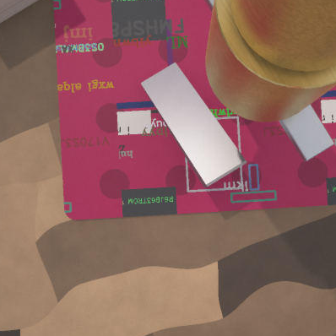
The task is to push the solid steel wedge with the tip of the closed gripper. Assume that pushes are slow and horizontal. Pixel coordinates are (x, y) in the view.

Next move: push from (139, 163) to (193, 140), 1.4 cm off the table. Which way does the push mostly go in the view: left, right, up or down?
right

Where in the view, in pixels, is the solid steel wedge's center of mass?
(199, 137)

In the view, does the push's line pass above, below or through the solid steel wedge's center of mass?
Through it

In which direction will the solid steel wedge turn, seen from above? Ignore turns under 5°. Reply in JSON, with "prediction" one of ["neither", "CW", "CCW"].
{"prediction": "neither"}
